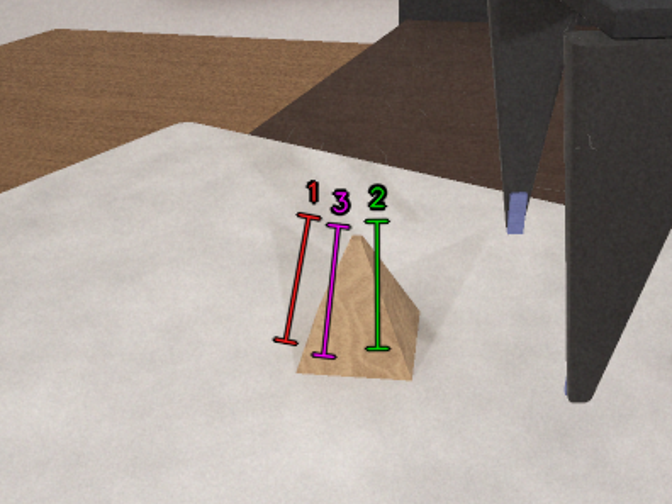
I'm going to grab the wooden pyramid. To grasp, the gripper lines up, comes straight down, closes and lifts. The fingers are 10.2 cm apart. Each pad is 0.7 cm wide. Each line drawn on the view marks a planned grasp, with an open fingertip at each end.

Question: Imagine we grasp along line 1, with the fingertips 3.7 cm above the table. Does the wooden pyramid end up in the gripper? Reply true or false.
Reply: false
